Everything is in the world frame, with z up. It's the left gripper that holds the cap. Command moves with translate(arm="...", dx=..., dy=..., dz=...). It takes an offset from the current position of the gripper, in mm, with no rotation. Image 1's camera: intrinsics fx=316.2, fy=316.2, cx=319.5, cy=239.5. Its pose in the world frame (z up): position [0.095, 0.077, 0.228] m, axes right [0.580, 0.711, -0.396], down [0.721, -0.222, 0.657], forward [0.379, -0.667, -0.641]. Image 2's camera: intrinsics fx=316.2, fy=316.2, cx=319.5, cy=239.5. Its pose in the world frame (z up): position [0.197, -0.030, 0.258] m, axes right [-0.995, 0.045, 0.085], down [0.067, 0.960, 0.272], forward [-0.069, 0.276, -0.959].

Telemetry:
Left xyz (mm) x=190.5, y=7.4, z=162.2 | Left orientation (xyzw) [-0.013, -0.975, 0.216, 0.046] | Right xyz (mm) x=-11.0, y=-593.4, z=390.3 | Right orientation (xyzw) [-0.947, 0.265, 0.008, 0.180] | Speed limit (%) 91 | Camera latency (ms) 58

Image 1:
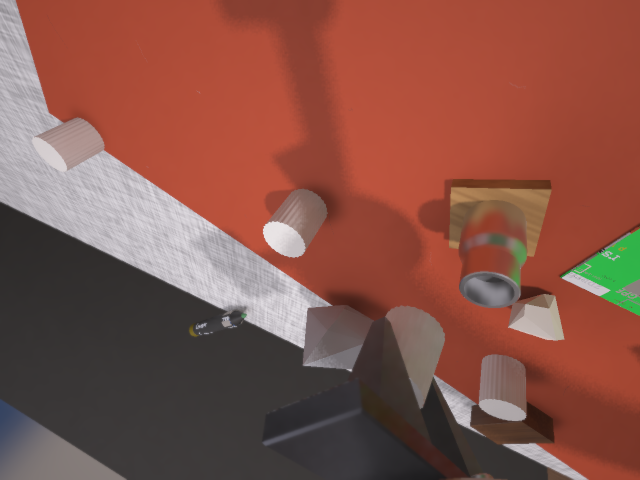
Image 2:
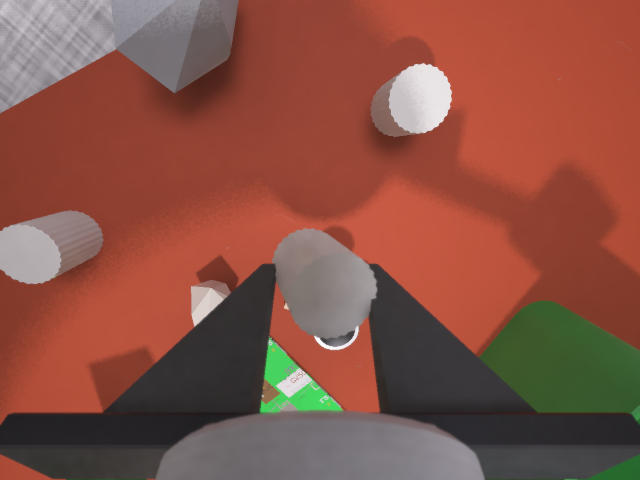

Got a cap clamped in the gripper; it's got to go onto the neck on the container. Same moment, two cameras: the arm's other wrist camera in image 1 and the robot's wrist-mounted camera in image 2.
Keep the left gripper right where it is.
translate(arm="left", dx=0.0, dy=0.0, dz=0.0)
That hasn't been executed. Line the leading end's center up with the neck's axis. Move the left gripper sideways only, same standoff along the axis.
translate(arm="left", dx=-10.4, dy=32.3, dz=0.0)
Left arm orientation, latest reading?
[-0.013, -0.975, 0.216, 0.046]
